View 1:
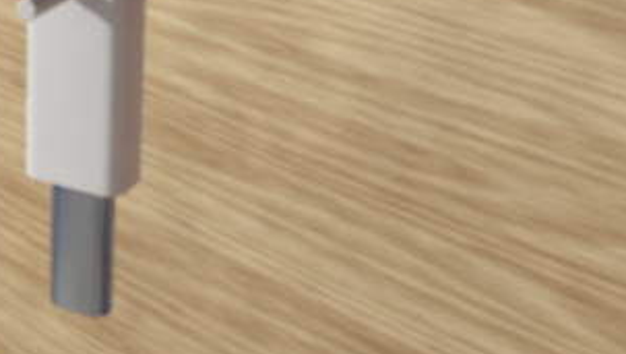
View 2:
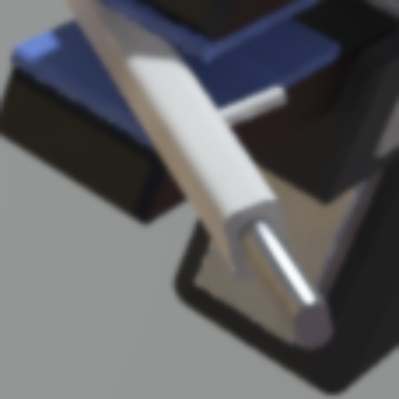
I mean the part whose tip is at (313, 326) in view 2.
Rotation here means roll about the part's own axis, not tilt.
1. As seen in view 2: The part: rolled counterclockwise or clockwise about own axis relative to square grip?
Counterclockwise
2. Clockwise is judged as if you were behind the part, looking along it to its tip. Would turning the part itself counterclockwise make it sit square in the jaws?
Yes
